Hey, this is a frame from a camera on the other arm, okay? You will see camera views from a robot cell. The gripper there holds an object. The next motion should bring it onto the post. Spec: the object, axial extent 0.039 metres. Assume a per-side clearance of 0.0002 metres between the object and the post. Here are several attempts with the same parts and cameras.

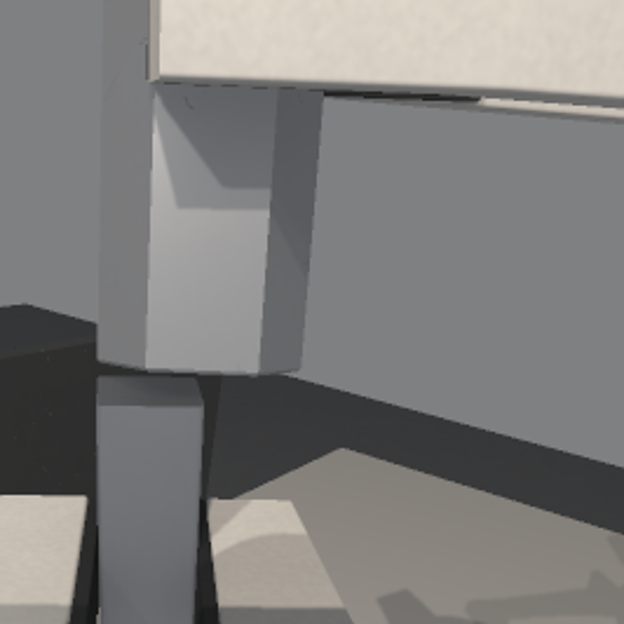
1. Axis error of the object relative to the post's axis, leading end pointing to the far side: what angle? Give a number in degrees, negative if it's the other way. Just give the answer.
-11
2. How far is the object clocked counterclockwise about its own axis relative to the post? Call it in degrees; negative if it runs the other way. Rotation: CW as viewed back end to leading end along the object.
26
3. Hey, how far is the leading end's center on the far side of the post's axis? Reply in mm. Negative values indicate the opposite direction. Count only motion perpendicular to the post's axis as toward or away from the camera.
2

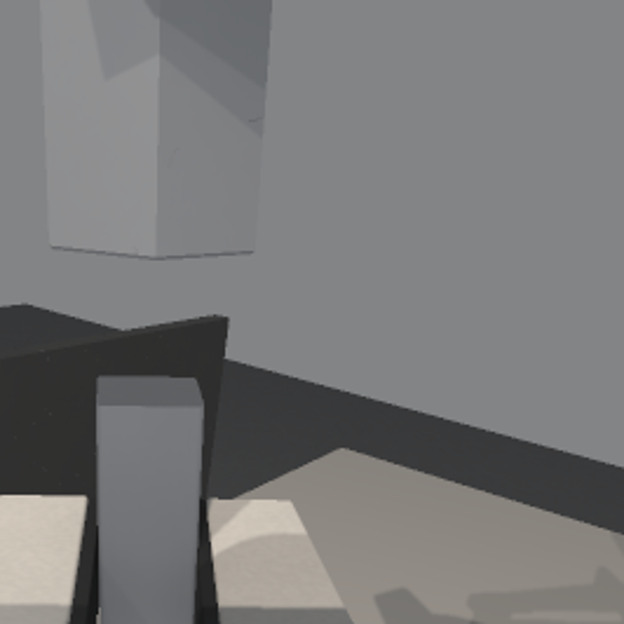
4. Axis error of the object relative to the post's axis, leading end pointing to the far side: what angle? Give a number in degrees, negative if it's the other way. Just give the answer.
0
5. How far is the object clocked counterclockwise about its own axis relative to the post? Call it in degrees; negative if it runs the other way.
0
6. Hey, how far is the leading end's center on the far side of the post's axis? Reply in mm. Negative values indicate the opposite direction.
0

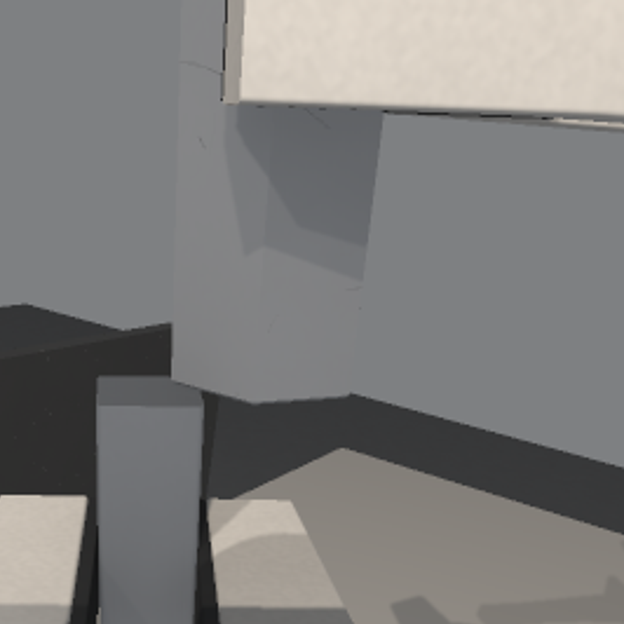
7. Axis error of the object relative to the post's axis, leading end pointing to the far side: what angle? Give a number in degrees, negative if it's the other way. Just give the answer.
0
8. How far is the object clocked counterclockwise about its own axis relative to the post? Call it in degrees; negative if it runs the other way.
-15
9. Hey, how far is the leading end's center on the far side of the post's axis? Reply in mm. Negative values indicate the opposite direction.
6

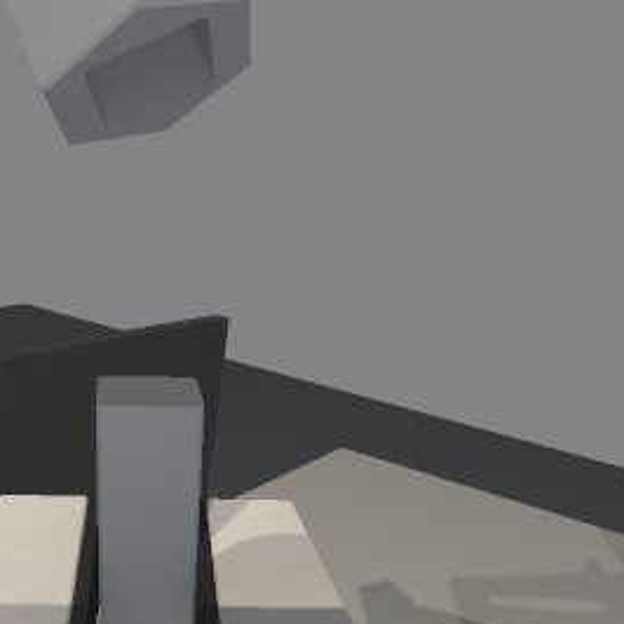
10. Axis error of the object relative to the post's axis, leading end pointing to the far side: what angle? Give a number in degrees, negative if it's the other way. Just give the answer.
-28
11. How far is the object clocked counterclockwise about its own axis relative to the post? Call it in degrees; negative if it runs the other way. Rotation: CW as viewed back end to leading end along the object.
-4
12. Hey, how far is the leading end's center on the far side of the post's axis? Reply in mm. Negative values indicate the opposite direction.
0

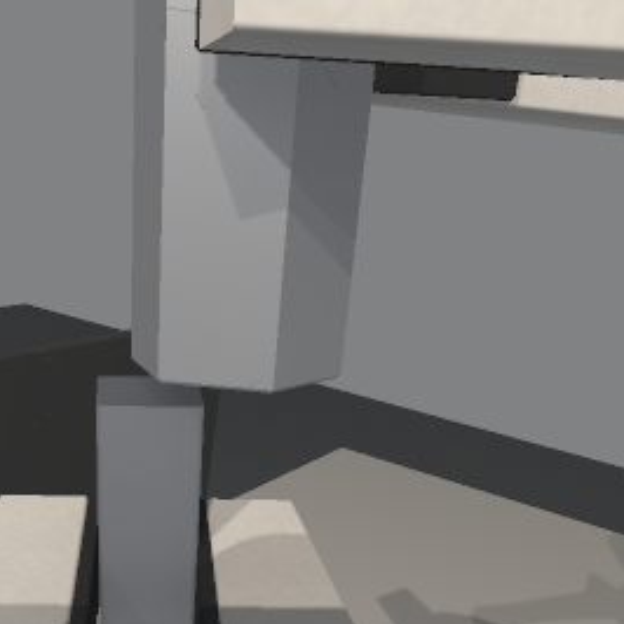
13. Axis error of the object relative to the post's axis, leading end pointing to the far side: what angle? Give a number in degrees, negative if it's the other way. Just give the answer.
-3
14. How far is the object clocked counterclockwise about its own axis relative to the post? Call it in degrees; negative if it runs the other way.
12
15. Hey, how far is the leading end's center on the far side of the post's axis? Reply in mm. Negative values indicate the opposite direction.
-1

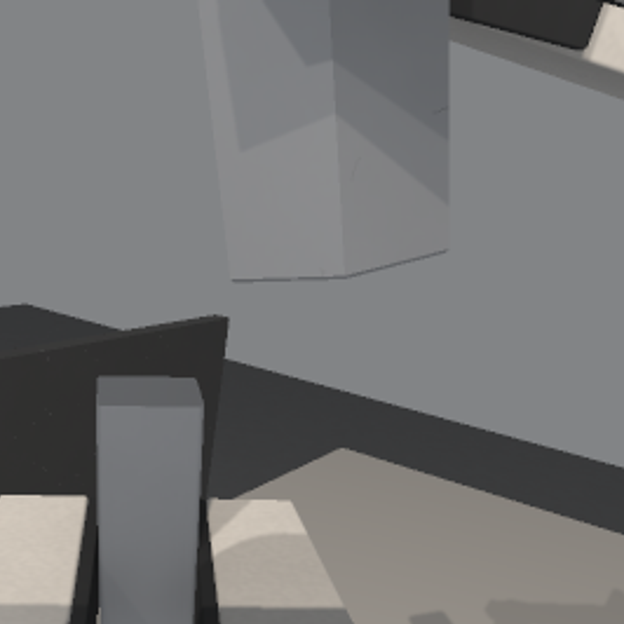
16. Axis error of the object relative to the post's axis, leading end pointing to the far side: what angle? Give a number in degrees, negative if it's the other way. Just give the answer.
1
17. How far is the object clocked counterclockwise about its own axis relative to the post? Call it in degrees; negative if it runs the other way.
-8
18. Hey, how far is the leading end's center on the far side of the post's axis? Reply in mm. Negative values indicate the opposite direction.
-3

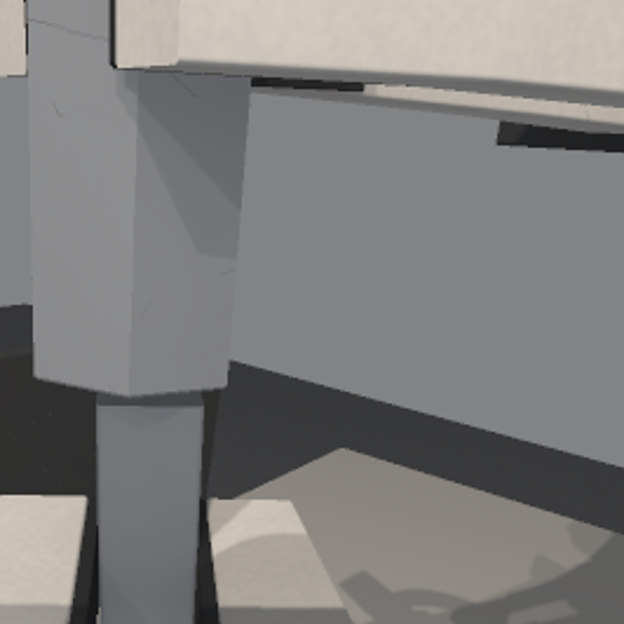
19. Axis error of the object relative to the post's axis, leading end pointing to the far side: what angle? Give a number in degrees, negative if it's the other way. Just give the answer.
-2
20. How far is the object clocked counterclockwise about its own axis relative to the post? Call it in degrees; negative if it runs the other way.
-3
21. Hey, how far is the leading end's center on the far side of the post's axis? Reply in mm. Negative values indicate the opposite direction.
0

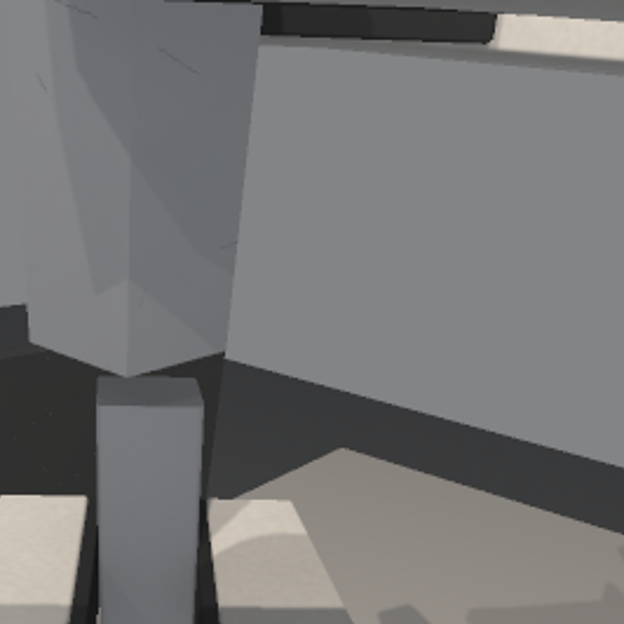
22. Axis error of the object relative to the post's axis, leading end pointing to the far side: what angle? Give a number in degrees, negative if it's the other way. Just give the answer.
17
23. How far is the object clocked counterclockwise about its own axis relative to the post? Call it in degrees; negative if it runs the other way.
-2
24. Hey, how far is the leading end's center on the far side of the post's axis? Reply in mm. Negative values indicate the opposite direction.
0
